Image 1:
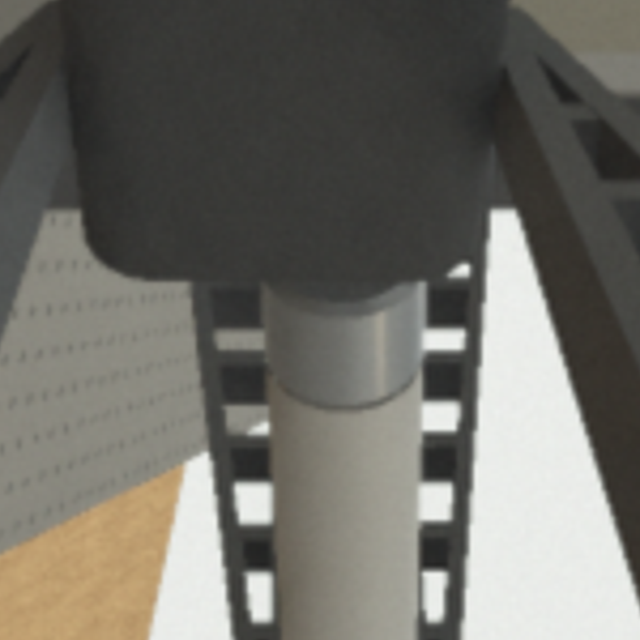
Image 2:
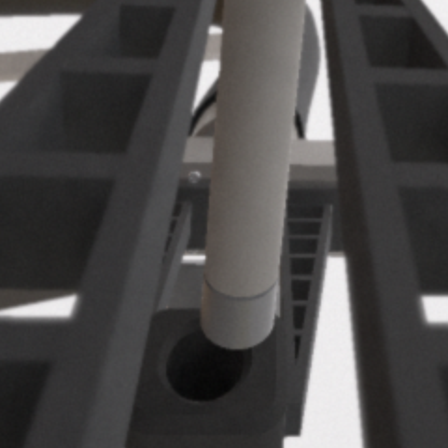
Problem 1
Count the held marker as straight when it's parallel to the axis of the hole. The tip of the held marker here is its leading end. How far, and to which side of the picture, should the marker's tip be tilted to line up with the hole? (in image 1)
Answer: 3° to the right
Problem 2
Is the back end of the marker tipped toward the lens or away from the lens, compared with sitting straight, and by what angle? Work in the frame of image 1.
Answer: Toward the lens, 6°
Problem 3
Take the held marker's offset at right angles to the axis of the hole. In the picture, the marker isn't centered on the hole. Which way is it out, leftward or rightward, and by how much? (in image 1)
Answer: Rightward, 6.6 mm
